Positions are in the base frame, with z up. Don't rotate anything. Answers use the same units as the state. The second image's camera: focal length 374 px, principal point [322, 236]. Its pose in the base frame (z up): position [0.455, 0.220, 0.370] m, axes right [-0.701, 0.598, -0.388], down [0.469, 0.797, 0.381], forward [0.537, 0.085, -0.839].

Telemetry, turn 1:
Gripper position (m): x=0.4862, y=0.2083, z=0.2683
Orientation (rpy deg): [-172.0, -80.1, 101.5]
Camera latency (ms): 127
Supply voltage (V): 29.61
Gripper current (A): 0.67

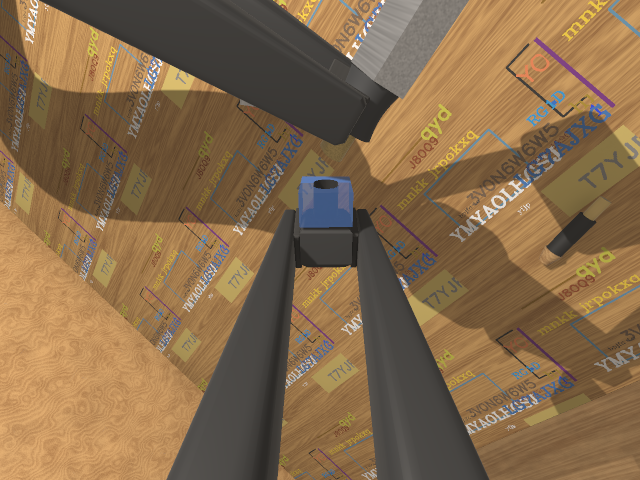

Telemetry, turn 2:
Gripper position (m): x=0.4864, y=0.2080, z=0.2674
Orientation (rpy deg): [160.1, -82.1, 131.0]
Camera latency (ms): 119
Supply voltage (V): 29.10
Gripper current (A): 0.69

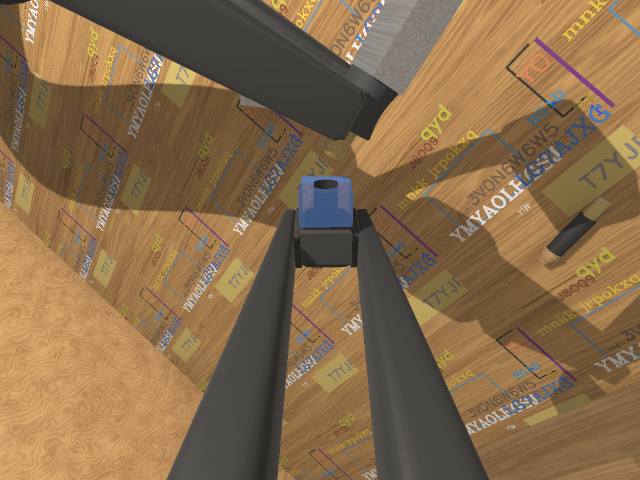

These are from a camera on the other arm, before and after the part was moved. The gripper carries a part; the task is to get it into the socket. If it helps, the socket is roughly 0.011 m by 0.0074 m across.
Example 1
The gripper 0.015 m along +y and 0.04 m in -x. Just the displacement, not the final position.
x=-0.0400, y=0.0150, z=0.0000
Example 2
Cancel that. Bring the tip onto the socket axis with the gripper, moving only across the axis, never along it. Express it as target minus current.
x=0.0011, y=-0.0009, z=-0.0001
